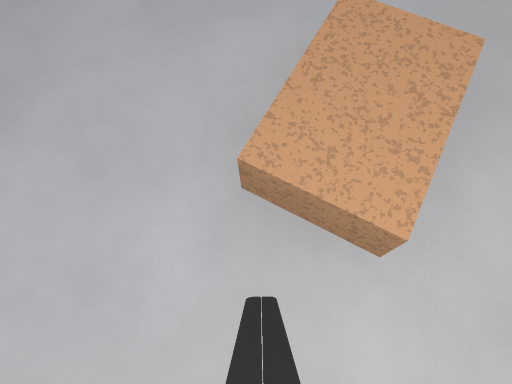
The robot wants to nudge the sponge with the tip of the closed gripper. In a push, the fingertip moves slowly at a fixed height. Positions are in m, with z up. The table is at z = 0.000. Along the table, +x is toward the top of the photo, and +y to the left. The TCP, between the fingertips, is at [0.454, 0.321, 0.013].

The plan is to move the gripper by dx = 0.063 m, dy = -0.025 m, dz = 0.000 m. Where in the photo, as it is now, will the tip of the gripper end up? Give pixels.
[321, 142]

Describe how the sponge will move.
It slides, and turns clockwise by about 5° (seen from above).
